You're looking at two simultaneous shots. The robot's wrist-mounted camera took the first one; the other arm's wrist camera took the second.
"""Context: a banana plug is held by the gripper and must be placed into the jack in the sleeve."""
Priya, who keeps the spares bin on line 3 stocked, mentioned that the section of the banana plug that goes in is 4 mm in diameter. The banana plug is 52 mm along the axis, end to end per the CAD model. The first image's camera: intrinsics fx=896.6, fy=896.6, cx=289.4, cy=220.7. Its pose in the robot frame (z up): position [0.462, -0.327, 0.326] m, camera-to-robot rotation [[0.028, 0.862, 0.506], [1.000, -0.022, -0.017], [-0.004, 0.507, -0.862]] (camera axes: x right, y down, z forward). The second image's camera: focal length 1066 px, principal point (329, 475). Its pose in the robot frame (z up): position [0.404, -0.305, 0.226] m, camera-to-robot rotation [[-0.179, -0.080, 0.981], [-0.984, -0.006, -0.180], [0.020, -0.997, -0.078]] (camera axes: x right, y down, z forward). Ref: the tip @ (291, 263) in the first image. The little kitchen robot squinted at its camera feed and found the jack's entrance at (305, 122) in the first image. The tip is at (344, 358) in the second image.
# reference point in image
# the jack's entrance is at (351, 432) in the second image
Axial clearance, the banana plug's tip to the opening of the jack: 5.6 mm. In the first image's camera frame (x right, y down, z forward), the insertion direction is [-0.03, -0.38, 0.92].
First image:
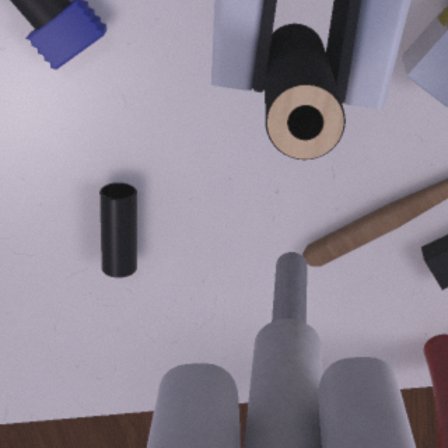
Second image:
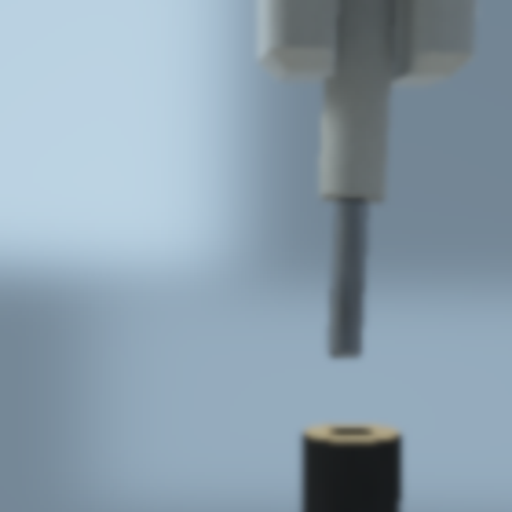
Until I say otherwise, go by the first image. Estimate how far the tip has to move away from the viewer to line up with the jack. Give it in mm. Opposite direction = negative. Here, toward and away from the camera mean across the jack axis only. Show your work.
The first image: tip at (291, 263), jack at (305, 122)
The second image: tip at (344, 358), jack at (351, 432)
Let g be the gap along the axis, d the offset away from the first image's camera, and s the offset to the right in the first image
s ≈ -3.7 mm
In the first image it looks 17.4 mm out along the axis: 0.28 g + 0.96 d + 0.05 s = 17.4
In the second image it looks 8.5 mm out along the axis: 0.98 g + 0.17 d - 0.05 s = 8.5
Solving: g = 5.6 mm, d = 16.7 mm
Answer: -16.7
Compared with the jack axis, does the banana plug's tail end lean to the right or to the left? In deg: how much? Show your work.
Tip at (291, 263)
30 mm back along its center line: (284, 418)
If it were straight, that would be at (301, 394)
The difference has a component of 19.6 px to the left
At about 10.16 px/mm, that's 19.6 / 10.16 = 1.9 mm
Its tail end leans asin(1.9 / 30) = 4° that way, so its tip points to the right
Answer: Left, 4°
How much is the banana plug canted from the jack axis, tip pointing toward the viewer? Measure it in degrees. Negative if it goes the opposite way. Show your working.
Tip at (291, 263)
30 mm back along its center line: (284, 418)
If it were straight, that would be at (301, 394)
The difference has a component of 24.1 px away from the viewer
At about 8.58 px/mm, that's 24.1 / 8.58 = 2.8 mm
Its tail end leans asin(2.8 / 30) = 5° that way, so its tip points toward the viewer
Answer: 5
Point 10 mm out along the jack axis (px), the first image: (309, 146)
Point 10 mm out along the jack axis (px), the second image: (353, 332)
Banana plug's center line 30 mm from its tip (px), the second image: (357, 89)
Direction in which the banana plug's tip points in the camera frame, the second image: [-0.05, 0.99, 0.11]
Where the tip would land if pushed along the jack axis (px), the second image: (343, 405)
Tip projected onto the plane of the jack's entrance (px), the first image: (290, 245)
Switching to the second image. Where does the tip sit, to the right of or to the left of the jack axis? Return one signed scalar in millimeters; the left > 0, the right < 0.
0.9
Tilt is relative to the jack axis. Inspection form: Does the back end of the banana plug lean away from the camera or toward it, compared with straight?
The back end leans 6° away from the camera.
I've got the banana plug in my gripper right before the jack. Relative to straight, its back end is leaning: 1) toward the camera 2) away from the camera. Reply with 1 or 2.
2
